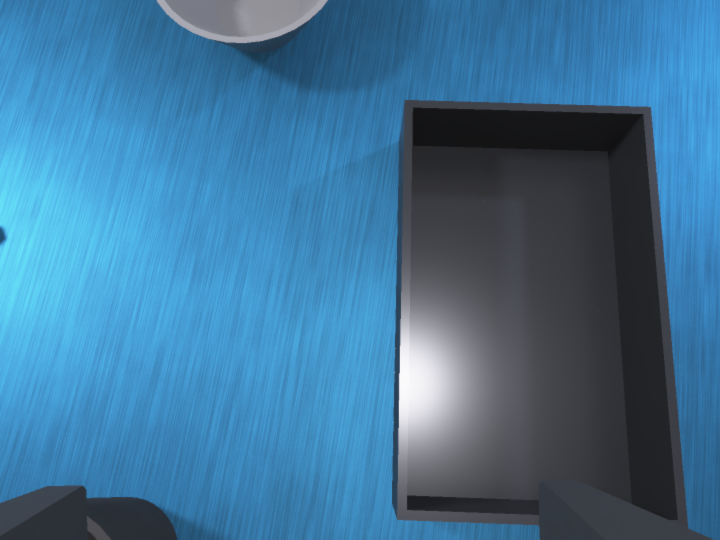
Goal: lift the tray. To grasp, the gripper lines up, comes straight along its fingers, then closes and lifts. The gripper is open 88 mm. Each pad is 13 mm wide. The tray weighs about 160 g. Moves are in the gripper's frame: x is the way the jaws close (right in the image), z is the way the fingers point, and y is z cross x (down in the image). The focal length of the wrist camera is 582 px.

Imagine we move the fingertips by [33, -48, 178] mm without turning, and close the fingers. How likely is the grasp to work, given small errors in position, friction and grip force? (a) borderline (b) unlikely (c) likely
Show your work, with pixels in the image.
Open fingertips: [318, 258] and [495, 256]
Their height above the table: 23 mm
Way in: clear.
The fingers overlap it by 24 mm from their tips.
Width at the pads: 4 mm
Once gripped, the pads press on it head-on.
Weight: about 160 g
Center of mass: [517, 307]
The pads can hold that.
Answer: c

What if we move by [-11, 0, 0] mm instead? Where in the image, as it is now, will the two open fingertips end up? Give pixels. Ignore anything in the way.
[33, 515] and [484, 510]

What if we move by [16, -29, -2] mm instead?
[163, 365] and [627, 360]
